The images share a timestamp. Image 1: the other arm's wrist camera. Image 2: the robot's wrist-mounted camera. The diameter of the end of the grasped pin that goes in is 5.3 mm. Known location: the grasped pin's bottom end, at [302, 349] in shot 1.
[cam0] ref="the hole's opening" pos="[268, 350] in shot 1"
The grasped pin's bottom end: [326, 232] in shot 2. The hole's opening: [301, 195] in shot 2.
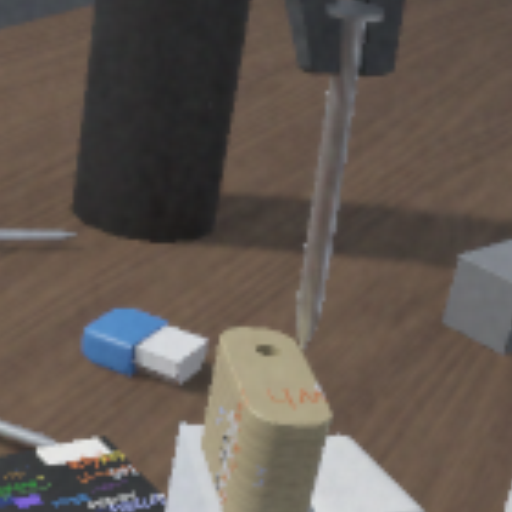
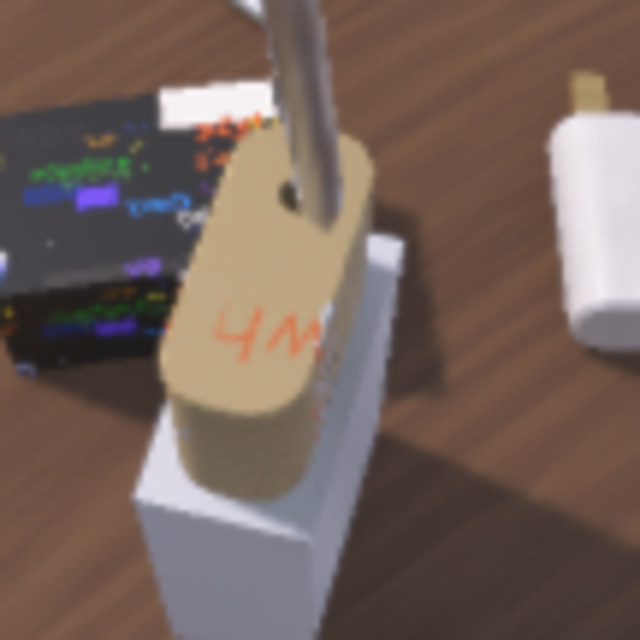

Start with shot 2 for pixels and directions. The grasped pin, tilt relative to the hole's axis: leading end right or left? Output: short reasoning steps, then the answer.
Leading end at [326, 232]
30 mm back along its center line: [305, 96]
If it were straight, that would be at [333, 83]
The difference has a component of 27.8 px left
At about 10.06 px/mm, that's 27.8 / 10.06 = 2.8 mm
Its top leans asin(2.8 / 30) = 5° that way, so its leading end points right
Answer: right
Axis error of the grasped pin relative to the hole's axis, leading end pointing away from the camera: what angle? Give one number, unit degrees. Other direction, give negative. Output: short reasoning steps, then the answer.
If it were straight, the grasped pin would be seen about 32° from end-on
It's seen about 29° from end-on
Its top leans 32 - 29 = 3° towards the camera, so its leading end points away from the camera
Answer: 3
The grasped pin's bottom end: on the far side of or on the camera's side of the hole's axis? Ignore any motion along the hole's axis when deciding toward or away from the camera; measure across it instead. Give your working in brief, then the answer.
Shot 2: leading end at [326, 232], hole at [301, 195]
Shot 1: leading end at [302, 349], hole at [268, 350]
Let g be the gap along the axis, d the offset away from shot 2's camera, and s the offset to the right in shot 2
s ≈ 3.2 mm
In shot 2 it looks -4.7 mm out along the axis: 0.56 g + 0.83 d - 0.01 s = -4.7
In shot 1 it looks 1.7 mm out along the axis: 0.9 g + 0.37 d + 0.23 s = 1.7
Solving: g = 4.7 mm, d = -8.8 mm
Answer: camera's side
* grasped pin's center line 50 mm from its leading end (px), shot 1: [334, 141]
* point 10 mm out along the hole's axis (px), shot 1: [276, 311]
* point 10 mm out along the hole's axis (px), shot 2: [302, 150]
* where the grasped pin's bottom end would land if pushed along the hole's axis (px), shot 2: [325, 253]
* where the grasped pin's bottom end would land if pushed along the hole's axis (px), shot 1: [298, 368]
